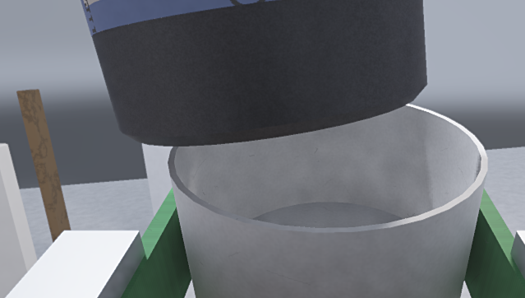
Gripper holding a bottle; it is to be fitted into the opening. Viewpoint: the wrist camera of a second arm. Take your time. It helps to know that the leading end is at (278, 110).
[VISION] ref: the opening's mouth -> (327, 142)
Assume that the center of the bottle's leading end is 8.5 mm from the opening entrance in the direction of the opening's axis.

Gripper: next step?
Swing the bottle's tail end 7° right and 11° toward the camera, pivoting on its leading end. Move the bottle 10.1 mm right and 2.5 mm away from the camera. Then slide it straight in.

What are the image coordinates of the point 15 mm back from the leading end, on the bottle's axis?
(265, 31)

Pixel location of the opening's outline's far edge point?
(321, 96)

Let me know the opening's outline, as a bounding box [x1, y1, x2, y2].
[174, 96, 480, 227]

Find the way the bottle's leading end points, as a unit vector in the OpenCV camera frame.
[0.13, 0.93, 0.33]

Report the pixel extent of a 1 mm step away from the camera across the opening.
1.9

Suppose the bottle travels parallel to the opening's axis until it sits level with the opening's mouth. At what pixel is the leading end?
(280, 148)
